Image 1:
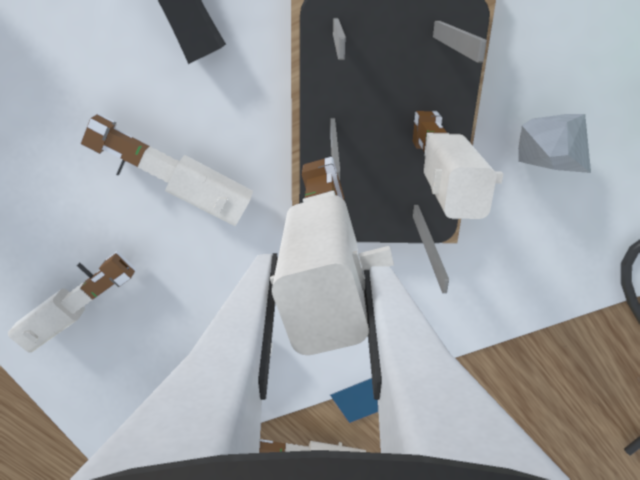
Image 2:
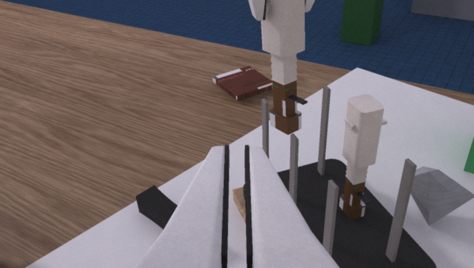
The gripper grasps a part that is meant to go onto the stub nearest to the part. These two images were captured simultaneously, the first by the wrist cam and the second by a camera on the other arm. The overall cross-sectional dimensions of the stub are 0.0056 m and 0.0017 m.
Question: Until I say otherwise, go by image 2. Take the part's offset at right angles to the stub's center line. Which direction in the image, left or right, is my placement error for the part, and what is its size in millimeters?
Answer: Left, 4 mm
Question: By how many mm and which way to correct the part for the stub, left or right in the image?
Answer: 4 mm right
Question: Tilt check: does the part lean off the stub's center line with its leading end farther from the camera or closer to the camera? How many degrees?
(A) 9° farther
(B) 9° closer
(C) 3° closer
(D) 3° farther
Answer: C
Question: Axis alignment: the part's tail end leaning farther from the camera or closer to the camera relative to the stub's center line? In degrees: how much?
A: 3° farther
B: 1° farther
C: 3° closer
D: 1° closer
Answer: A
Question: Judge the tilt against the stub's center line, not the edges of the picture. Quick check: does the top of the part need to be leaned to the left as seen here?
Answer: No.
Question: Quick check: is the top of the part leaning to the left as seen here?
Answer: Yes.
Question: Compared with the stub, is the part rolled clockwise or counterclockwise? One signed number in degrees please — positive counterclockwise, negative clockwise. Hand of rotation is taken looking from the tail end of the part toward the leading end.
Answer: 17
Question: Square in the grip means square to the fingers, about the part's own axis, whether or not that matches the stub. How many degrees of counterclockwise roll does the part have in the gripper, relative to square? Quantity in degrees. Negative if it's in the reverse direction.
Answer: 16
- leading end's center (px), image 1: (323, 181)
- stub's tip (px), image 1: (336, 179)
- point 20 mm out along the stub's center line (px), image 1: (339, 206)
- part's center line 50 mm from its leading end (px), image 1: (322, 256)
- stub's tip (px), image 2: (294, 136)
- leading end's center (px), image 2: (285, 127)
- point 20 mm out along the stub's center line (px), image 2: (295, 99)
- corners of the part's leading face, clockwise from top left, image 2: (269, 125), (283, 119), (302, 128), (287, 135)
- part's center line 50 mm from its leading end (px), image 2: (282, 20)
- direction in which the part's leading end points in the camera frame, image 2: [0.08, 0.86, 0.51]
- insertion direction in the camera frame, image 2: [0.05, 0.83, 0.56]
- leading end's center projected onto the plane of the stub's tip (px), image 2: (285, 136)
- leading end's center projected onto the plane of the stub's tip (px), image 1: (323, 174)
